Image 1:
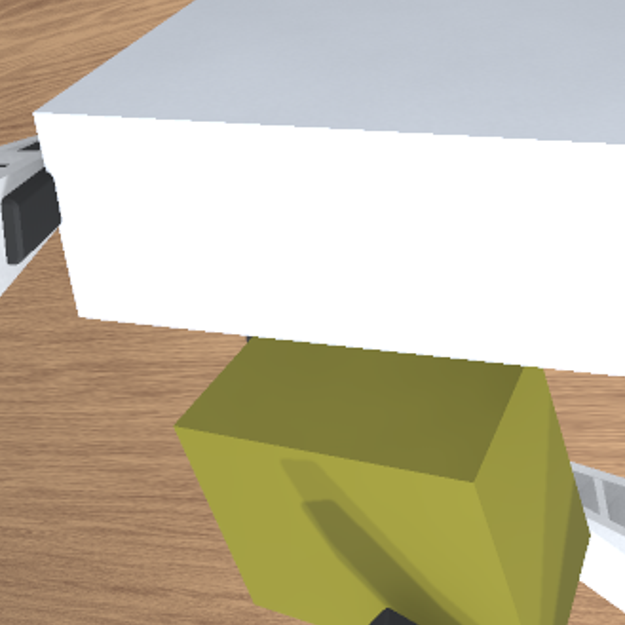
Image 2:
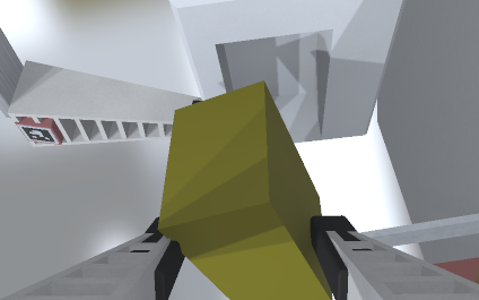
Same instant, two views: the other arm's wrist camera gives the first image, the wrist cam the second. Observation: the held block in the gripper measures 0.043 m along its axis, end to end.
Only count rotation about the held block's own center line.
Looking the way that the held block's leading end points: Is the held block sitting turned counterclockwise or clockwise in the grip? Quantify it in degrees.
counterclockwise, 22 degrees

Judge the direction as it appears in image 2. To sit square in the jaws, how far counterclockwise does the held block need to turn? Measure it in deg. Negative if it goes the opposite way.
-22

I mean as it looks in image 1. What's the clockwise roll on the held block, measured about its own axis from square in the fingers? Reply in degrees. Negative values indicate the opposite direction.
22

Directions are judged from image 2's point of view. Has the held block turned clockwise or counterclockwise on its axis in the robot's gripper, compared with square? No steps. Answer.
counterclockwise

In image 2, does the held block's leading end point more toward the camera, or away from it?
away
